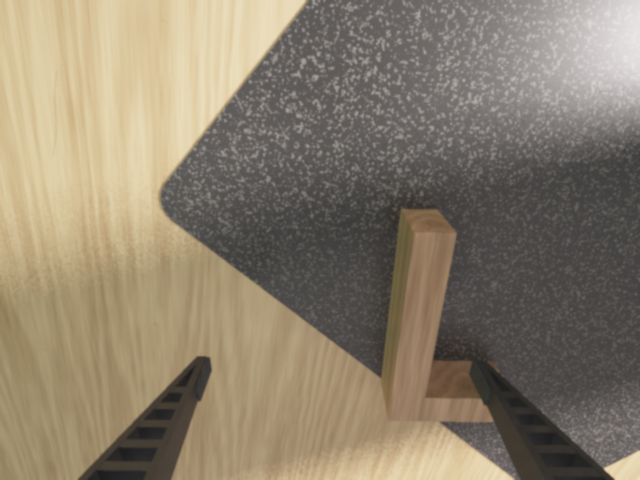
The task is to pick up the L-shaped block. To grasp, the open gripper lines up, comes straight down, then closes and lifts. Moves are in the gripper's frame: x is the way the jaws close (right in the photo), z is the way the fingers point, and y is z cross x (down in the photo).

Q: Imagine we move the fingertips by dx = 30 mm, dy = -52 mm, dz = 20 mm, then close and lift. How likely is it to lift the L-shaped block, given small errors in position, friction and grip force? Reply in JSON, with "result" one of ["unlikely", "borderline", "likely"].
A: {"result": "likely"}

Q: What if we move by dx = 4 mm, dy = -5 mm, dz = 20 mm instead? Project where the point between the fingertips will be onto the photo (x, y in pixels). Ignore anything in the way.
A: (348, 322)
